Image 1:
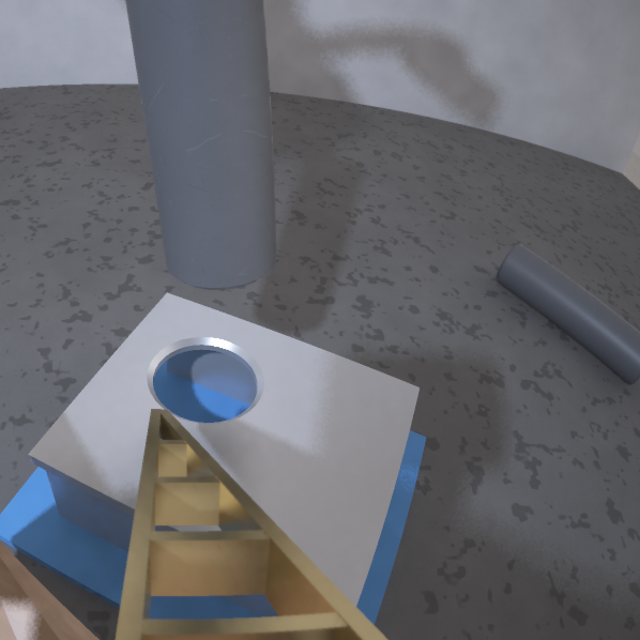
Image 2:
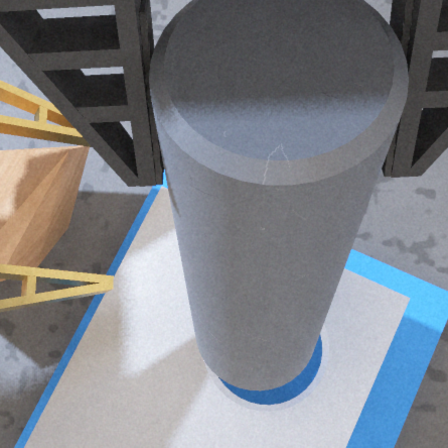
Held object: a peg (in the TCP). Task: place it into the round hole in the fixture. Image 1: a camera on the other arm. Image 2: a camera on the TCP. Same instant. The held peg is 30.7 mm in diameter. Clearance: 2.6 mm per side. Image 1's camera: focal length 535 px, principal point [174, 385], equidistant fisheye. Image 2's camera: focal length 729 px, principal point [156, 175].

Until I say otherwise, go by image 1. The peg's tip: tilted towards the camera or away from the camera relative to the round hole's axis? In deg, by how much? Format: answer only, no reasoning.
towards, 4°
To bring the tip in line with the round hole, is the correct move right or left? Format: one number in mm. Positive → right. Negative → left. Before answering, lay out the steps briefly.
Tip at [221, 264], round hole at [205, 377]
Gap along the axis ≈ 46.5 mm
Pushed straight in, it lands at [209, 377]
Its miss has a component of 3.7 px right
Scale that way ≈ 2.94 px/mm
Offset = 3.7 / 2.94 = 1.3 mm
Answer: -1.3
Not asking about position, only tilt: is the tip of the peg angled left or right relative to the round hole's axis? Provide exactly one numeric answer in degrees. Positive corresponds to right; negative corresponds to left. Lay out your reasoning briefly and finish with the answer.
Tip at [221, 264]
50 mm back along its center line: [204, 87]
If it were straight, that would be at [238, 92]
The difference has a component of 34.2 px left
At about 4.29 px/mm, that's 34.2 / 4.29 = 8.0 mm
Its tail end leans asin(8.0 / 50) = 9° that way, so its tip points right
Answer: 9
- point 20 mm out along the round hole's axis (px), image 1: [210, 333]
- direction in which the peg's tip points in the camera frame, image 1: [0.12, 0.73, 0.67]
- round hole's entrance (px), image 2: [264, 345]
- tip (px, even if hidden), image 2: [254, 331]
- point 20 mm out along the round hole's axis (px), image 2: [260, 338]
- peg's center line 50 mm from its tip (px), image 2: [260, 262]
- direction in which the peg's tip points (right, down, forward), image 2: [0.10, 0.46, 0.88]
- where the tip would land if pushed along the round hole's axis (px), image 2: [264, 349]
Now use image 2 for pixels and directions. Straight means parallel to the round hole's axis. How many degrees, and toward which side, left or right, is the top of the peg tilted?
5 degrees, right
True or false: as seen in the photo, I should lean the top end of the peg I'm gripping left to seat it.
True
